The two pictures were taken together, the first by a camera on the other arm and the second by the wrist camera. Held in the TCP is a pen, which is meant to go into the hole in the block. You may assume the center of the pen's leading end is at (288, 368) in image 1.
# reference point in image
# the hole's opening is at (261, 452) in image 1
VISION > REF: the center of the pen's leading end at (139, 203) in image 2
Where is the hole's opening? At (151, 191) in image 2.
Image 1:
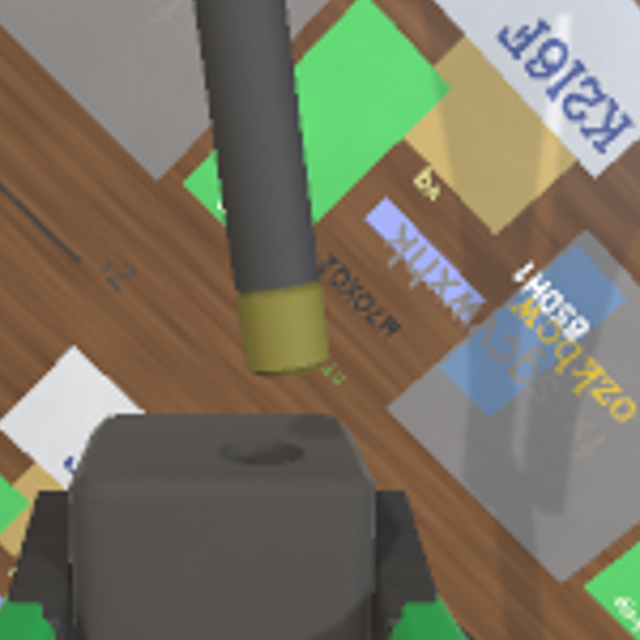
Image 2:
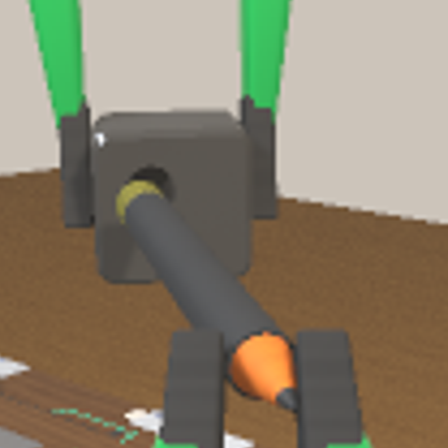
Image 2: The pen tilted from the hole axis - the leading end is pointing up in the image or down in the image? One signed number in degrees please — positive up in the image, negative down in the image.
0
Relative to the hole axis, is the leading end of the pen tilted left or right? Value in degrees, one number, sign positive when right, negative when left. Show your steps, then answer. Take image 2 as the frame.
Leading end at (139, 203)
50 mm back along its center line: (192, 273)
If it were straight, that would be at (150, 277)
The difference has a component of 41.8 px right
At about 5.7 px/mm, that's 41.8 / 5.7 = 7.3 mm
Its back end leans asin(7.3 / 50) = 8° that way, so its leading end points left
So: -8
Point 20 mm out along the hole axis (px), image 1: (263, 296)
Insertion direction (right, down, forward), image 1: [0.00, 0.97, 0.24]
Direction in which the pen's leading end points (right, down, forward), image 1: [0.15, 0.96, 0.25]
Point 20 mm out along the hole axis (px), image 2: (156, 214)
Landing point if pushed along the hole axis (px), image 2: (137, 191)
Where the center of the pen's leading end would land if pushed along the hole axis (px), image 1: (287, 452)
